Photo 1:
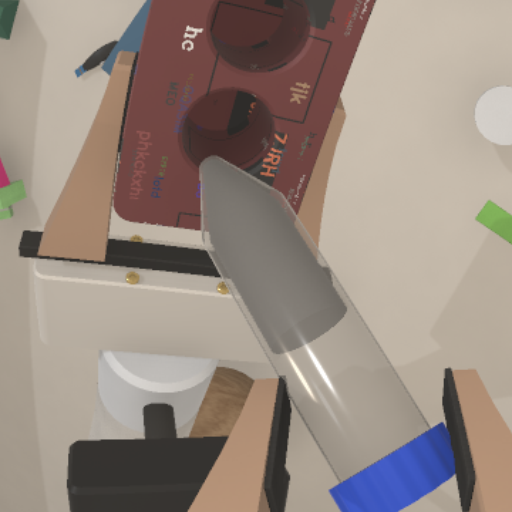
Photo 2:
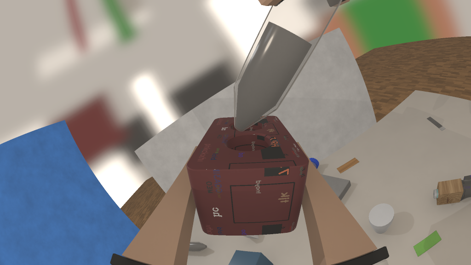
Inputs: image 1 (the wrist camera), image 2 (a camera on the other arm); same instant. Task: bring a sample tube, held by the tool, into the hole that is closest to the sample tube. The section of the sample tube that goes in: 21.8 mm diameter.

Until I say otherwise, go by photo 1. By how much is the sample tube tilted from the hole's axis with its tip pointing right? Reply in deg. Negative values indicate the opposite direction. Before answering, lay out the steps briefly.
Tip at (209, 163)
50 mm back along its center line: (309, 329)
If it were straight, that would be at (227, 275)
The difference has a component of 72.4 px right
At about 5.21 px/mm, that's 72.4 / 5.21 = 13.9 mm
Its tail end leans asin(13.9 / 50) = 16° that way, so its tip points left
Answer: -16
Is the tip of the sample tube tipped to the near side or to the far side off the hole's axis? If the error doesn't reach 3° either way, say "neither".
near side
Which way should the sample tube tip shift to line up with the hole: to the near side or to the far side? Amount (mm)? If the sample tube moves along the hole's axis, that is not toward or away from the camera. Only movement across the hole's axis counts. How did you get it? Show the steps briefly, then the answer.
Photo 1: tip at (209, 163), hole at (229, 135)
Photo 2: tip at (239, 127), hole at (248, 140)
Let g be the gap along the axis, d the offset away from photo 1's camera, and s the offset to the right in photo 1
s ≈ -6.1 mm
In photo 1 it looks 5.6 mm out along the axis: 0.35 g + 0.94 d + 0.06 s = 5.6
In photo 2 it looks 6.6 mm out along the axis: 0.93 g - 0.34 d + 0.15 s = 6.6
Solving: g = 9.2 mm, d = 2.9 mm
Answer: 2.9 mm to the near side
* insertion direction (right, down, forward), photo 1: [-0.24, -0.67, 0.70]
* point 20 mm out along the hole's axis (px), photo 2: (247, 104)
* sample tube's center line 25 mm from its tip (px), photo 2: (262, 85)
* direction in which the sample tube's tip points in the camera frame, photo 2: [-0.38, 0.70, 0.60]
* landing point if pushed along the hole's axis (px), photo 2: (240, 144)
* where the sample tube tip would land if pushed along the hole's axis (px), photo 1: (208, 150)
